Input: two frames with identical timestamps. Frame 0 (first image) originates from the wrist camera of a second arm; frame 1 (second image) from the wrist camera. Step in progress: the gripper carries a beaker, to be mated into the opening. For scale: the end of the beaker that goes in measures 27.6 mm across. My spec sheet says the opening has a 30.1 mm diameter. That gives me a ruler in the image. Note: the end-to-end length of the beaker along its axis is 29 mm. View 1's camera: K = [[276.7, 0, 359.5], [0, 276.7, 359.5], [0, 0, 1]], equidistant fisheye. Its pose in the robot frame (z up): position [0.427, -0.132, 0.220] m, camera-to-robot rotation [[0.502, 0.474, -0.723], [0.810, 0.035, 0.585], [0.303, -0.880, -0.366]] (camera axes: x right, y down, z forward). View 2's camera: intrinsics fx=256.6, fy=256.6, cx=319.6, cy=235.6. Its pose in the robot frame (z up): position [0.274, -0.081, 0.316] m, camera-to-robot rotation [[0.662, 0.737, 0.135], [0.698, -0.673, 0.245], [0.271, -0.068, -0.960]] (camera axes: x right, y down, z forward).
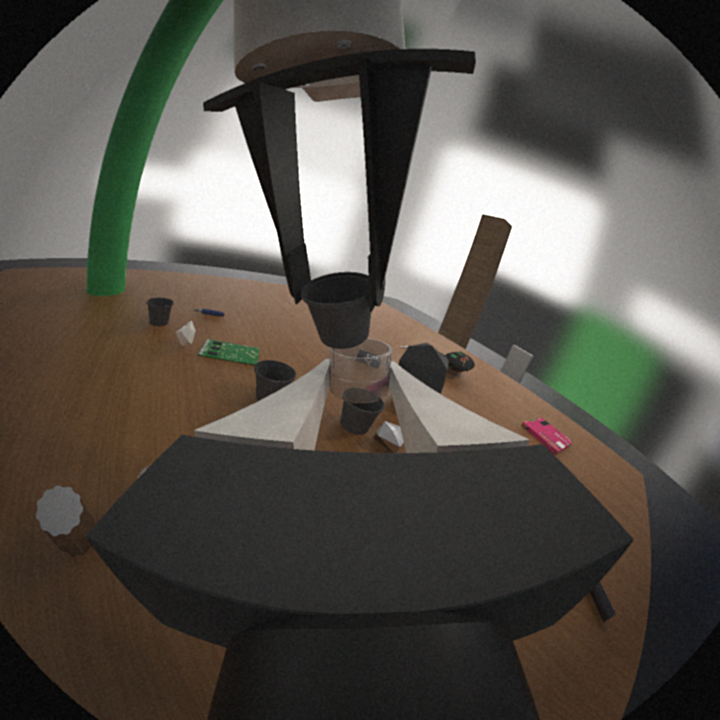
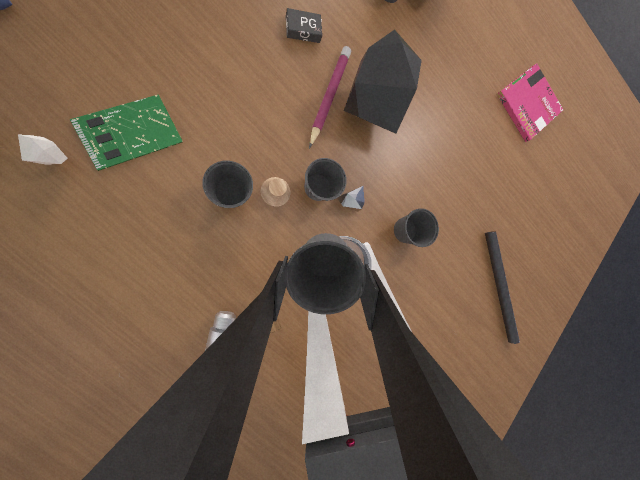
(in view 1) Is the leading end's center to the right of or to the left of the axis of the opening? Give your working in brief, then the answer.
Leading end at (344, 333), opening at (361, 346)
Gap along the axis ≈ 4.7 mm
Pushed straight in, it lands at (344, 341)
Its miss has a component of 17.0 px to the left
Scale that way ≈ 1.81 px/mm
Offset = 17.0 / 1.81 = 9.4 mm
Answer: Left

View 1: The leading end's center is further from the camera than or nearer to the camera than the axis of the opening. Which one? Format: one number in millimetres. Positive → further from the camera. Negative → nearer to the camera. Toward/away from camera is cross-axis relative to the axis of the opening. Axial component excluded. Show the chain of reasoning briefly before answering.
Leading end at (344, 333), opening at (361, 346)
Gap along the axis ≈ 4.7 mm
Pushed straight in, it lands at (344, 341)
Its miss has a component of 4.3 px further from the camera
Scale that way ≈ 0.59 px/mm
Offset = 4.3 / 0.59 = 7.3 mm
Answer: 7.3

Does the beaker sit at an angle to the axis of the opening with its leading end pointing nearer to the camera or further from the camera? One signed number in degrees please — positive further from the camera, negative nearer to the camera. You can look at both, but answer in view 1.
18

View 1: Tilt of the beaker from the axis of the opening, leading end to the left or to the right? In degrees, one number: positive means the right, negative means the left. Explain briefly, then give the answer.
Leading end at (344, 333)
20 mm back along its center line: (340, 302)
If it were straight, that would be at (345, 298)
The difference has a component of 4.5 px to the left
At about 1.89 px/mm, that's 4.5 / 1.89 = 2.4 mm
Its tail end leans asin(2.4 / 20) = 7° that way, so its leading end points to the right
Answer: 7
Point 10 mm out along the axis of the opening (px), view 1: (361, 328)
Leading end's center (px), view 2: (326, 256)
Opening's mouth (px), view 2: (343, 264)
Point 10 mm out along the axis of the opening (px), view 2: (345, 265)
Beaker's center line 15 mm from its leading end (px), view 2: (325, 266)
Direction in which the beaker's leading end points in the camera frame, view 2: [0.04, -0.30, 0.95]
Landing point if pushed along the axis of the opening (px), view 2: (325, 255)

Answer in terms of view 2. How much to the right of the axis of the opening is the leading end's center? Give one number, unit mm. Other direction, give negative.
-10.7

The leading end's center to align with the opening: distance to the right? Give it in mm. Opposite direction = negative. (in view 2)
10.7
